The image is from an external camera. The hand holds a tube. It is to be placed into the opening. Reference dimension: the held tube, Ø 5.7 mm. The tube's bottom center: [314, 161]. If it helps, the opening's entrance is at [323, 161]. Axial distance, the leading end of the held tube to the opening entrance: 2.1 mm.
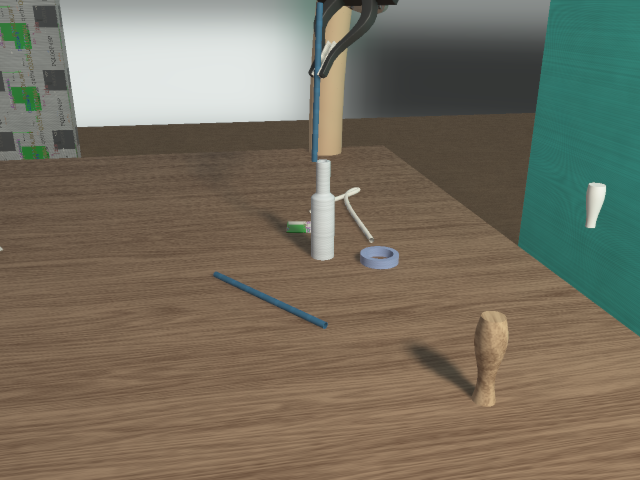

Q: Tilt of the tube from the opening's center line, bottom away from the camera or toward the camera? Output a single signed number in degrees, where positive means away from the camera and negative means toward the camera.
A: 2

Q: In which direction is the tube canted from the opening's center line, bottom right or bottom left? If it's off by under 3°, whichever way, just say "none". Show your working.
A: Bottom at [314, 161]
50 mm back along its center line: [316, 108]
If it were straight, that would be at [314, 107]
The difference has a component of 1.7 px right
At about 1.1 px/mm, that's 1.7 / 1.1 = 1.5 mm
Its tail end leans asin(1.5 / 50) = 2° that way, so its bottom points left
Answer: none

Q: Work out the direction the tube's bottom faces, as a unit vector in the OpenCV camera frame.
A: [-0.04, 0.92, 0.39]

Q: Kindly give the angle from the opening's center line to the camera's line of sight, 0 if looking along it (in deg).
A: 76°

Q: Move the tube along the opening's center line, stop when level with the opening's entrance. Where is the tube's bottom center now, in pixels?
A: [314, 163]
